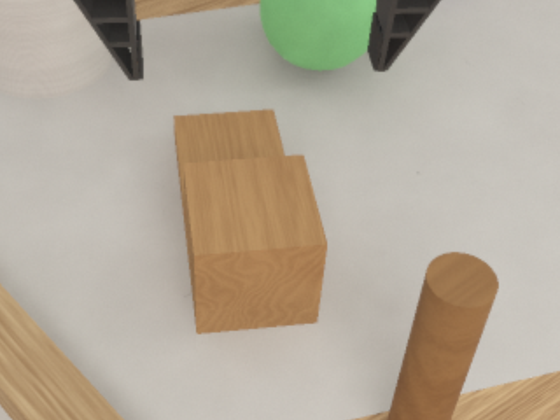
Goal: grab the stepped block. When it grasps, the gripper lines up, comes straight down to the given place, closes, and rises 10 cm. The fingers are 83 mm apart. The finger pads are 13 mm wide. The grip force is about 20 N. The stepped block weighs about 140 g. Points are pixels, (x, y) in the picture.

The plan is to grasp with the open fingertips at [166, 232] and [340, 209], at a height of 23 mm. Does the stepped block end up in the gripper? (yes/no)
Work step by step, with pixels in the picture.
Way in: clear.
The fingers overlap it by 30 mm from their tips.
Width at the pads: 55 mm
Once gripped, the pads press on it head-on.
Weight: about 140 g
Center of mass: [244, 219], 4 mm horizontally from the middle of where it's gripped
The pads can hold that.
Answer: yes
